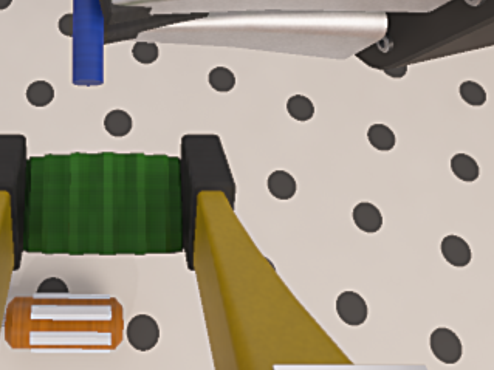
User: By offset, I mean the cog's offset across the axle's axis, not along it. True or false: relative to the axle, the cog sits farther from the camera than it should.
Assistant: False

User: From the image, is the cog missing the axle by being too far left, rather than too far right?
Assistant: No

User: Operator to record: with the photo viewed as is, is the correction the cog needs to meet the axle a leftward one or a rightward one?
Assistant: Leftward

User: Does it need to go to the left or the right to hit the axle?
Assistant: left
